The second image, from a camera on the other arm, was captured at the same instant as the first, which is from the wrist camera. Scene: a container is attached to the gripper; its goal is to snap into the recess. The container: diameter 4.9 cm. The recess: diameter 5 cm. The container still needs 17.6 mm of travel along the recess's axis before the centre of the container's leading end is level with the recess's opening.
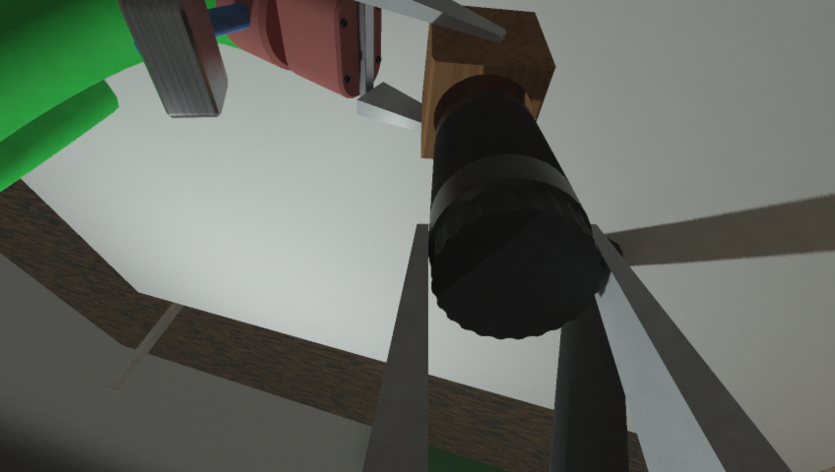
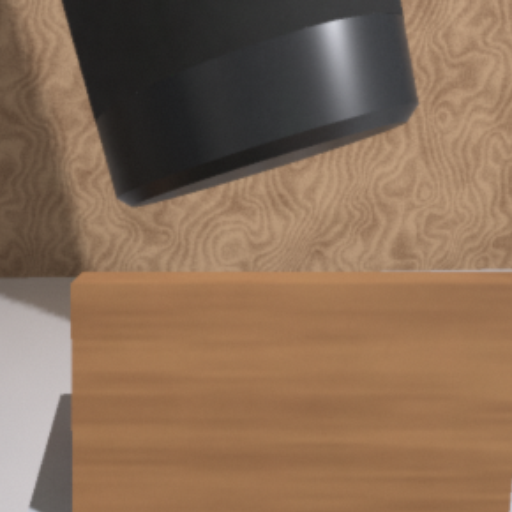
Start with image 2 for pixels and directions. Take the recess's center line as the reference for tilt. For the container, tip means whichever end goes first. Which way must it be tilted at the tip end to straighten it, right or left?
left
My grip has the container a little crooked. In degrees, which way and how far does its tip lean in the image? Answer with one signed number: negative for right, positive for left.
-15°
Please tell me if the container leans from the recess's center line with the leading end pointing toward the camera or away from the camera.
Away
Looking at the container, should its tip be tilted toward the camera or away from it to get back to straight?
toward
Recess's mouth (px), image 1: [481, 119]
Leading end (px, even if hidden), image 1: [484, 140]
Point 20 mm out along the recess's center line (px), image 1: [485, 144]
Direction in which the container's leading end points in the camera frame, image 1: [0.06, -0.56, 0.83]
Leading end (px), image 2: [262, 167]
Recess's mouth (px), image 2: [260, 276]
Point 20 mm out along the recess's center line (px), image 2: [265, 152]
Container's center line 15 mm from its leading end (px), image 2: [241, 72]
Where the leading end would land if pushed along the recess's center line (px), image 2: [259, 276]
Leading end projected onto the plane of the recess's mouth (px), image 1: [481, 119]
